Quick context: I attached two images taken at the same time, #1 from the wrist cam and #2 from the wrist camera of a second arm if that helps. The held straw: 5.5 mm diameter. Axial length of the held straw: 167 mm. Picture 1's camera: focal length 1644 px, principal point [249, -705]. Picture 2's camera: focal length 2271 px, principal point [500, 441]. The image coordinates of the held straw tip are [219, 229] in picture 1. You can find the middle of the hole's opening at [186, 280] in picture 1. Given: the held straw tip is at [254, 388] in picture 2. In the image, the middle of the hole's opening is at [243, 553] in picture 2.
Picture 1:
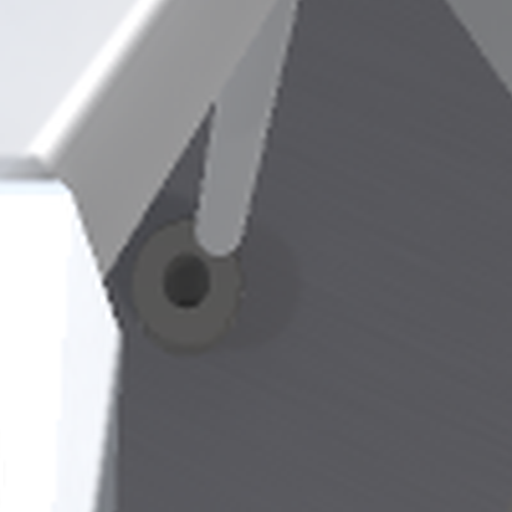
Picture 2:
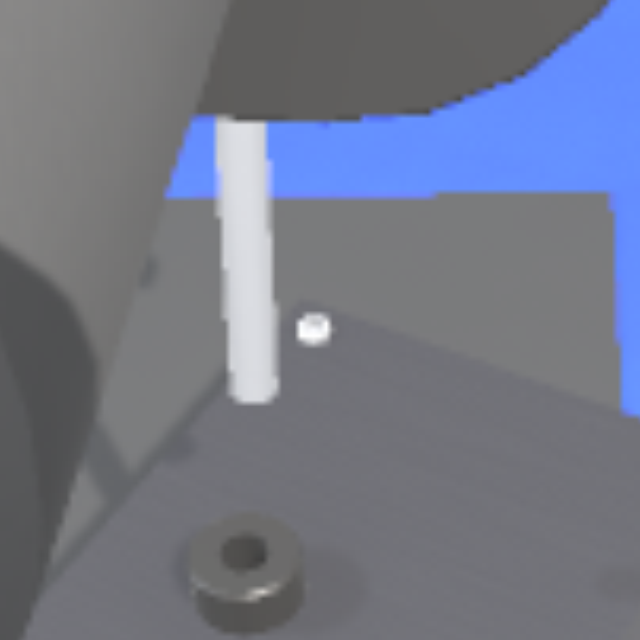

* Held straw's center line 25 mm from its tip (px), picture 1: [231, 165]
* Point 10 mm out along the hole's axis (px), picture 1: [185, 264]
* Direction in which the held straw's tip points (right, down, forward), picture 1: [-0.07, 0.68, 0.73]
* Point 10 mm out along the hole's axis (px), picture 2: [235, 497]
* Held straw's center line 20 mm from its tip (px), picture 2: [247, 253]
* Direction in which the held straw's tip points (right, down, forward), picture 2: [-0.03, 0.73, 0.69]
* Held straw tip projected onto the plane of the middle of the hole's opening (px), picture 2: [276, 554]
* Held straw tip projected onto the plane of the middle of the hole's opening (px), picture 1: [218, 280]
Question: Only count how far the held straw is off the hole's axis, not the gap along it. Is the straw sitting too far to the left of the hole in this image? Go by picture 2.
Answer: No
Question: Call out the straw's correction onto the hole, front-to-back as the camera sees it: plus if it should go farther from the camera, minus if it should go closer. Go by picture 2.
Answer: +1.1 mm
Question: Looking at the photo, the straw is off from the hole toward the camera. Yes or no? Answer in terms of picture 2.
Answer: Yes
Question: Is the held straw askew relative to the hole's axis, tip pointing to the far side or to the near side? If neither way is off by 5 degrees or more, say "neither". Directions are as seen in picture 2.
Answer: neither
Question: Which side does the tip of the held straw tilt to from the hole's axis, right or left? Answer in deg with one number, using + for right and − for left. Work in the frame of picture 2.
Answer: -3
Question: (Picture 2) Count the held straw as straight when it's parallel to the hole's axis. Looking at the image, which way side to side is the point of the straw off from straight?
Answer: Left
